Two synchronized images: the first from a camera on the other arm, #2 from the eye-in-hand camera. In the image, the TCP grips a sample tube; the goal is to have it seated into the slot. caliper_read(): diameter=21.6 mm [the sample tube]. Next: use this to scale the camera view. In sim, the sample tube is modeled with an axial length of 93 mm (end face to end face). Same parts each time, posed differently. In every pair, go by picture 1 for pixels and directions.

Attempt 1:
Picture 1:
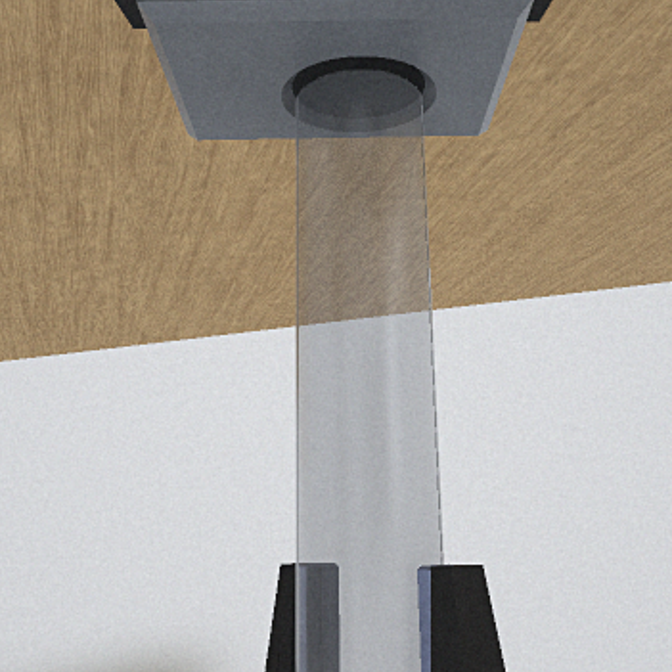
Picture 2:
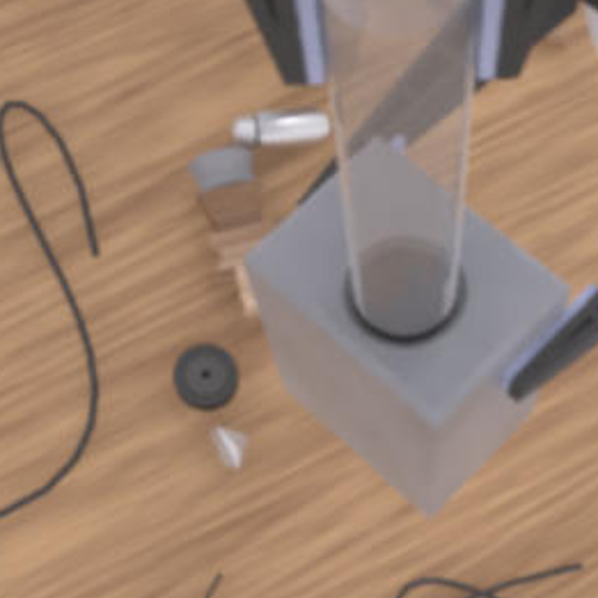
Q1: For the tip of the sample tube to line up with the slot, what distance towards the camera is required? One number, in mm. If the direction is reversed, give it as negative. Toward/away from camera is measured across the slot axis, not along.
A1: 0.0
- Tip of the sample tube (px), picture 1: x=358, y=98

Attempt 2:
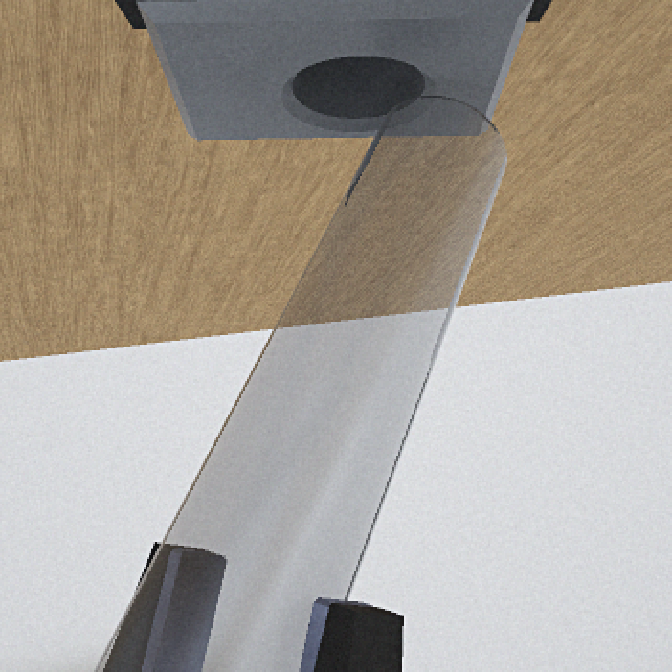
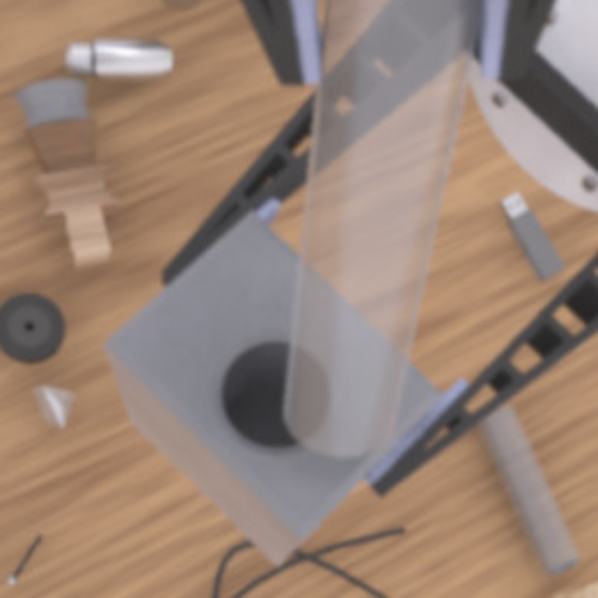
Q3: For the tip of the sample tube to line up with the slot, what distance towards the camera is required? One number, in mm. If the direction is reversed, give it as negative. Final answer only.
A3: -1.3
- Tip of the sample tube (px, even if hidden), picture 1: x=443, y=146

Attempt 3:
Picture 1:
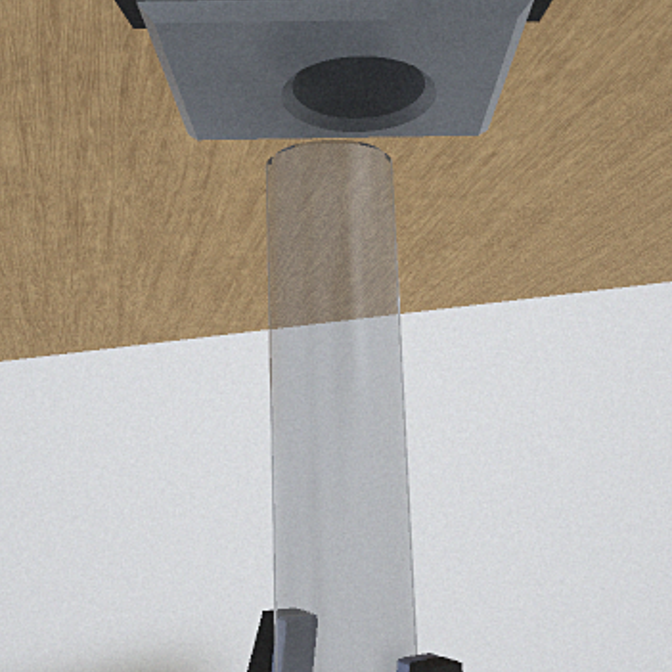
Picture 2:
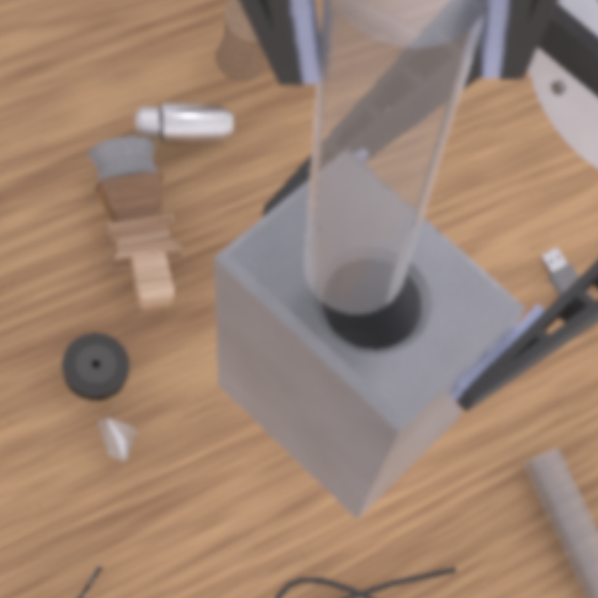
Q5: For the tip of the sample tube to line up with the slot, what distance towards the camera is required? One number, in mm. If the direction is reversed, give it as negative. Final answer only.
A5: 2.3
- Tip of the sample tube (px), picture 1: x=328, y=160

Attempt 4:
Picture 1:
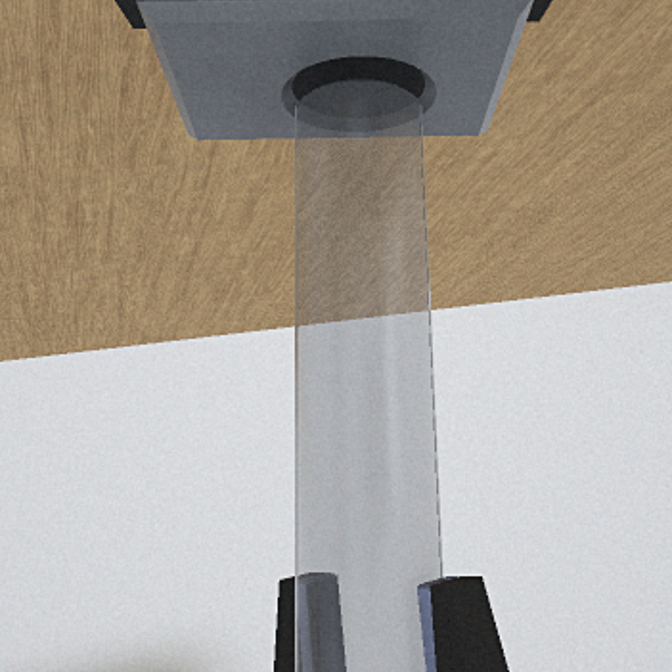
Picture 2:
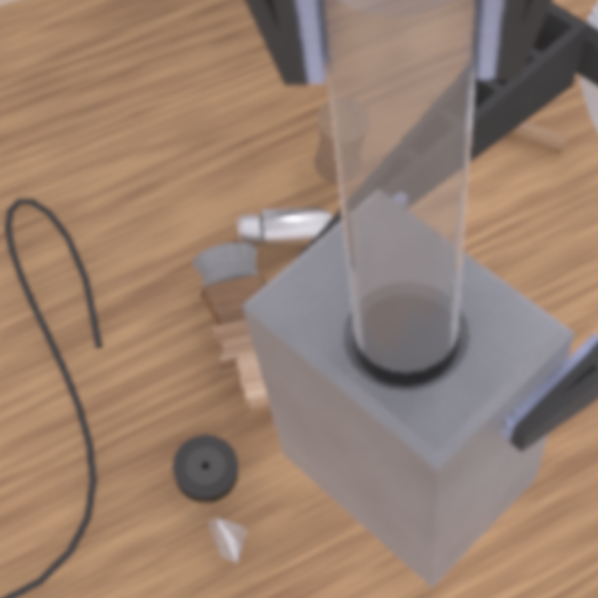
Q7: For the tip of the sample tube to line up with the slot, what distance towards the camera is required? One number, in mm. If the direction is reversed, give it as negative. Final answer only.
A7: -0.2
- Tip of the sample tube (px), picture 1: x=357, y=107

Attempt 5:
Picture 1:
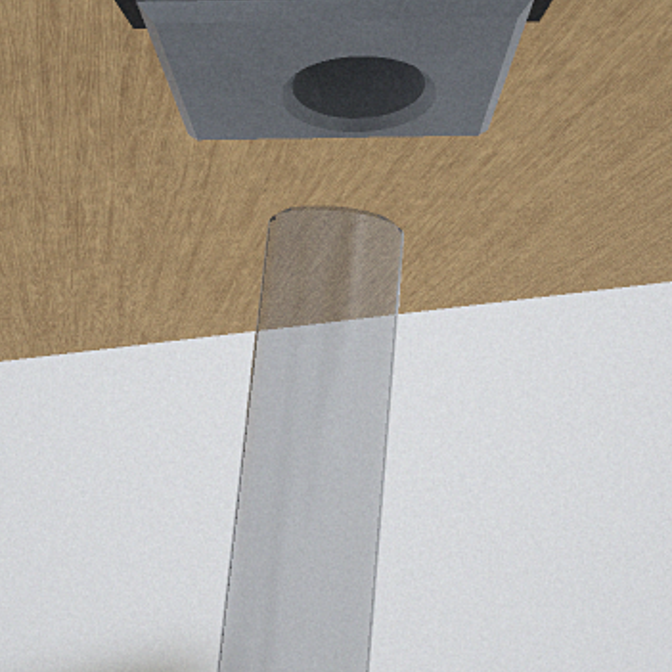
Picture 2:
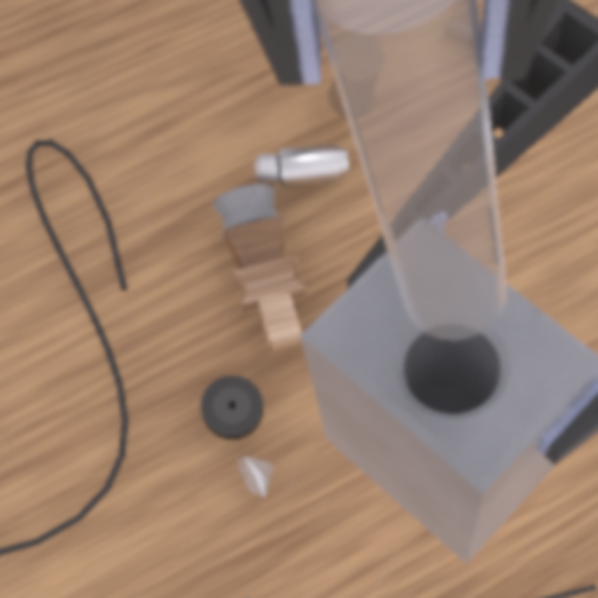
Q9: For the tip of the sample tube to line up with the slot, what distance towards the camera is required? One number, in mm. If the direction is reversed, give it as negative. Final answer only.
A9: -4.4
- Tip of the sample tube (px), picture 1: x=336, y=224

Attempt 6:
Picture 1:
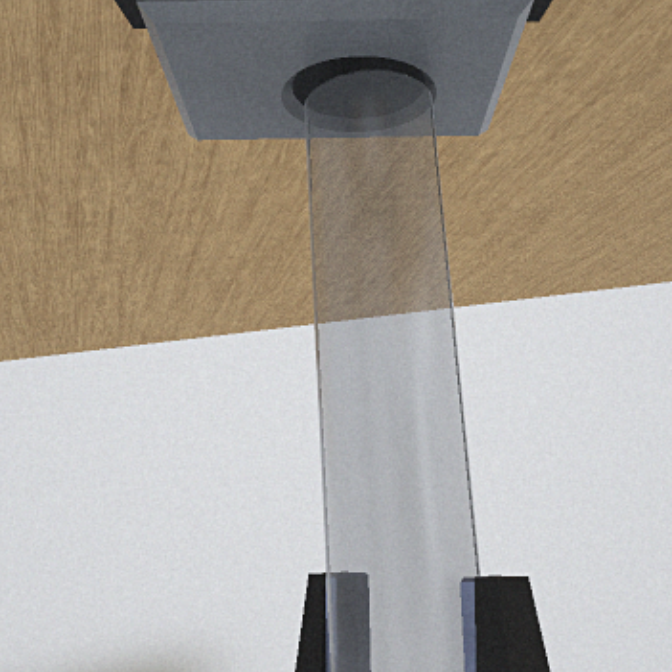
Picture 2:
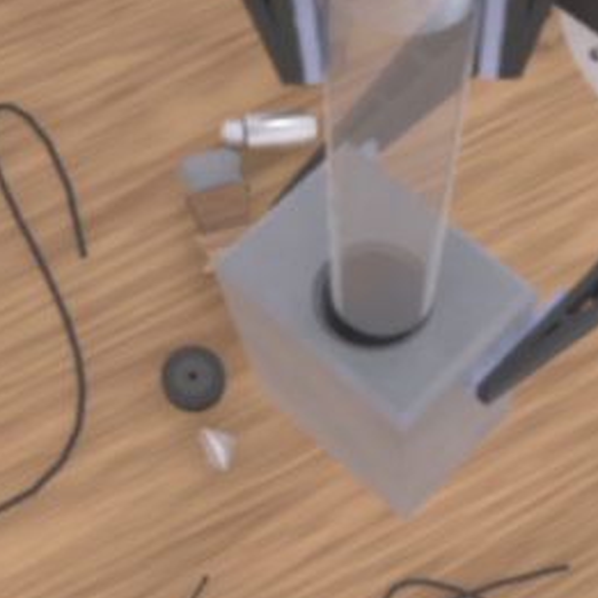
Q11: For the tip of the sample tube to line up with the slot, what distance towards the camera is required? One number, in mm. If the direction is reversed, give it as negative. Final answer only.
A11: -1.5
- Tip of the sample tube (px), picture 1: x=367, y=101
